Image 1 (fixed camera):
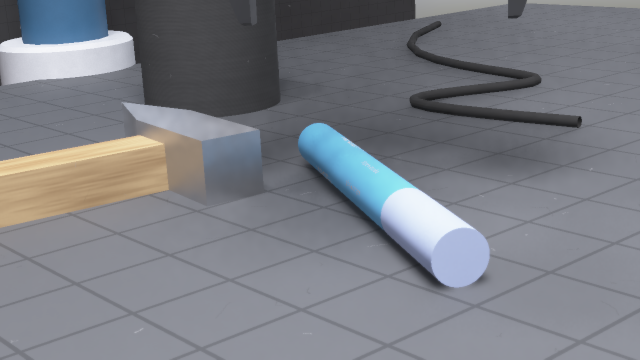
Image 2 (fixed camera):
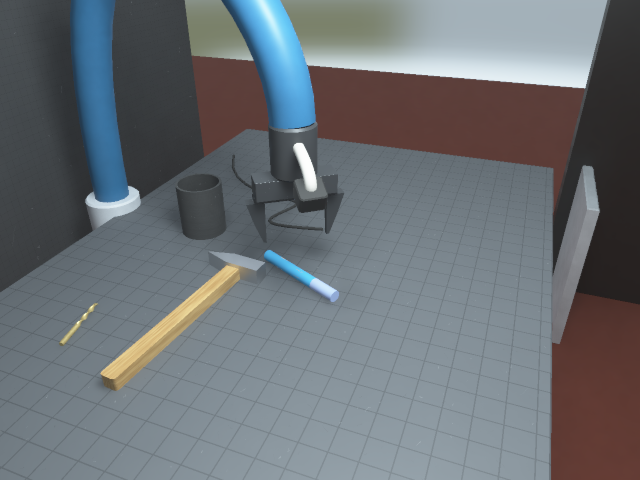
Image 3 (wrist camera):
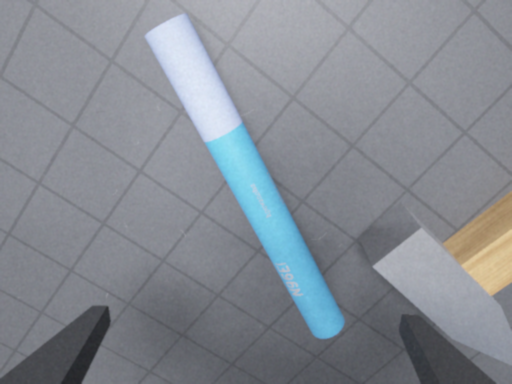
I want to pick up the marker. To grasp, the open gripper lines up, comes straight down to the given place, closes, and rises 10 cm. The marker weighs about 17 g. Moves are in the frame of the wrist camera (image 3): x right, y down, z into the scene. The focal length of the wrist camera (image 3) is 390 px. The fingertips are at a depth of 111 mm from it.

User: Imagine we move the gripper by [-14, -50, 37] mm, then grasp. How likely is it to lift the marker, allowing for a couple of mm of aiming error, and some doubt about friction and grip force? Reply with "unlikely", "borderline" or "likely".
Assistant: borderline
